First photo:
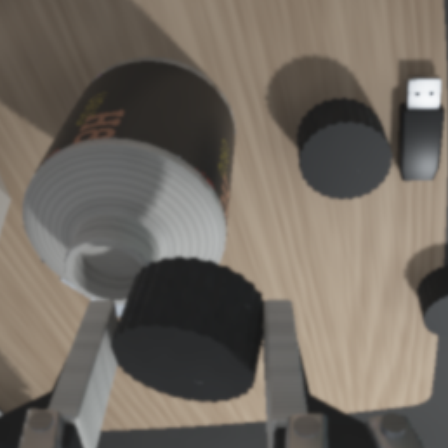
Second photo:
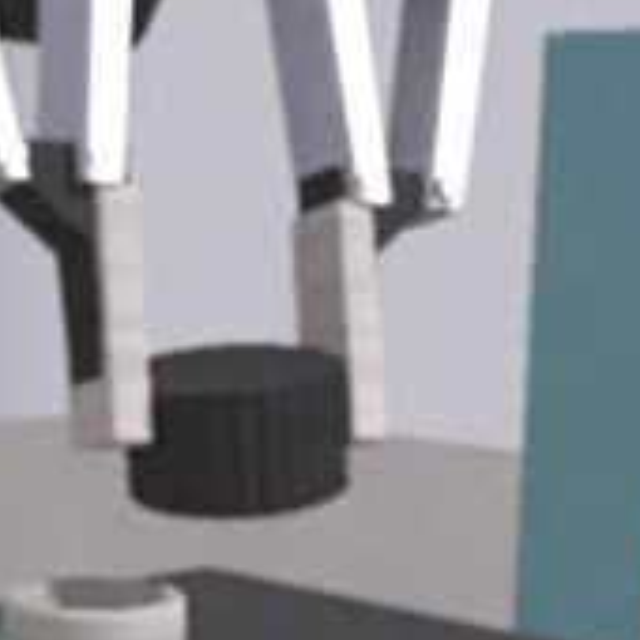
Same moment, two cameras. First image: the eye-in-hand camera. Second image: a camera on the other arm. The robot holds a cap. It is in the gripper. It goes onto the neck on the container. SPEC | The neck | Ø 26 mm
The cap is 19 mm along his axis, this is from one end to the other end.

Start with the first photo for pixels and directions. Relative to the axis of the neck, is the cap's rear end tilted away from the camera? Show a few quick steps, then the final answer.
Leading end at (199, 302)
10 mm back along its center line: (189, 336)
If it were straight, that would be at (195, 335)
The difference has a component of 2.8 px away from the camera
At about 2.61 px/mm, that's 2.8 / 2.61 = 1.1 mm
Its rear end leans asin(1.1 / 10) = 6° that way, so its leading end points toward the camera
Answer: Yes

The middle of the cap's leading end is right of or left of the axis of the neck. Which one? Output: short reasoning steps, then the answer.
Leading end at (199, 302), neck at (108, 274)
Gap along the axis ≈ 13.2 mm
Pushed straight on, it lands at (204, 264)
Its miss has a component of 91.3 px right
Scale that way ≈ 3.74 px/mm
Offset = 91.3 / 3.74 = 24.4 mm
Answer: Right

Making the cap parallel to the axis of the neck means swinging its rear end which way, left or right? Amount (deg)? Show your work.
Leading end at (199, 302)
10 mm back along its center line: (189, 336)
If it were straight, that would be at (195, 335)
The difference has a component of 4.7 px left
At about 4.3 px/mm, that's 4.7 / 4.3 = 1.1 mm
Its rear end leans asin(1.1 / 10) = 6° that way, so its leading end points right
Answer: Right, 6°

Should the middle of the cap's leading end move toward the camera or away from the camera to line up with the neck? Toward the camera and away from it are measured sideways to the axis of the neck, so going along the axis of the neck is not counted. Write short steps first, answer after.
The first photo: leading end at (199, 302), neck at (108, 274)
The second photo: leading end at (238, 487), neck at (93, 594)
Let g be the gap along the axis, d the offset away from the first photo's camera, and s the offset to the right in the first photo
s ≈ 24.4 mm
In the first photo it looks 0.3 mm out along the axis: 0.75 g + 0.66 d - 0.08 s = 0.3
In the second photo it looks 16.4 mm out along the axis: 0.98 g - 0.21 d + 0.04 s = 16.4
Solving: g = 13.2 mm, d = -11.6 mm
Answer: Away
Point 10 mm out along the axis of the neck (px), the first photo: (100, 302)
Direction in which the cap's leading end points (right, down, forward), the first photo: [0.18, -0.80, 0.57]
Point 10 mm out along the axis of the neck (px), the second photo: (94, 525)
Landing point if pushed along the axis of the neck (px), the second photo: (236, 572)

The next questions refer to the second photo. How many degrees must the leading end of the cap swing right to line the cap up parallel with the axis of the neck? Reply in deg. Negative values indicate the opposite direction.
-5

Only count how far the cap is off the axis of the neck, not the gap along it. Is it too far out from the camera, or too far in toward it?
Too far out from the camera, 17.3 mm.
